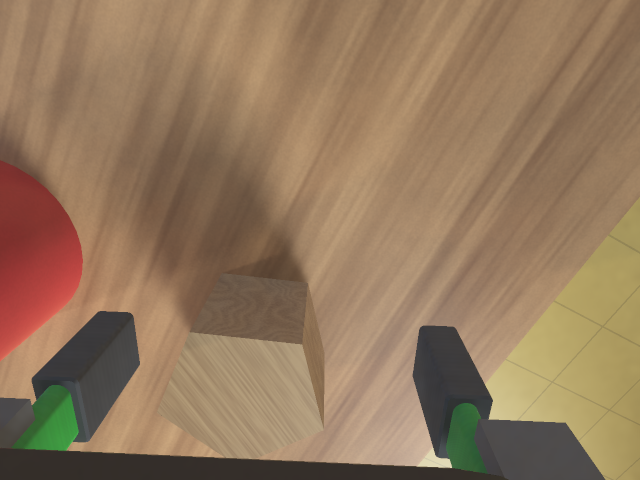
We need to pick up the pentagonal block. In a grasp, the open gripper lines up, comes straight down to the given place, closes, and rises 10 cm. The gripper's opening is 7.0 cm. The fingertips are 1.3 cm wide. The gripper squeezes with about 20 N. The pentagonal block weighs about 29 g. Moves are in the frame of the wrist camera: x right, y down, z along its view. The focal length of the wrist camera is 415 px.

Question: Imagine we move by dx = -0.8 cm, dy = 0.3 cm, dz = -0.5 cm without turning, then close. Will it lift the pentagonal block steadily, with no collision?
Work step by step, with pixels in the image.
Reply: Open fingertips: (97, 356) and (388, 369)
Their height above the table: 4.0 cm
Way in: clear.
Between the pads: nothing. They close 0.6 cm short of it.
Answer: No.

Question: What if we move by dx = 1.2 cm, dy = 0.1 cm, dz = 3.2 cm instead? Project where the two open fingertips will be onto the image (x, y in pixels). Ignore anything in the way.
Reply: (218, 318) and (430, 328)
